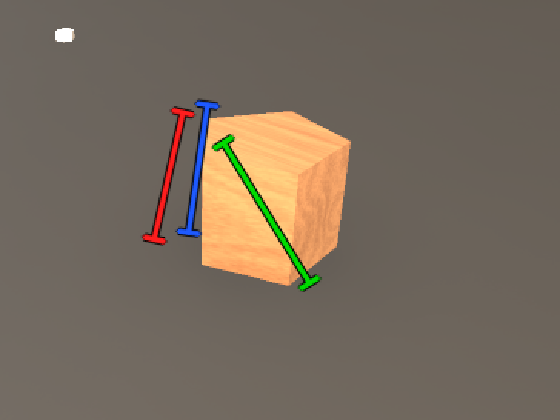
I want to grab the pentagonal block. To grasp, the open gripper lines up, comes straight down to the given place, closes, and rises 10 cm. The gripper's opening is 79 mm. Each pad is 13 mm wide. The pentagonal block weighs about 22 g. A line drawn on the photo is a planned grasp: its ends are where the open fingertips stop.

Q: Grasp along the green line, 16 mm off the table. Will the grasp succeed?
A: Yes
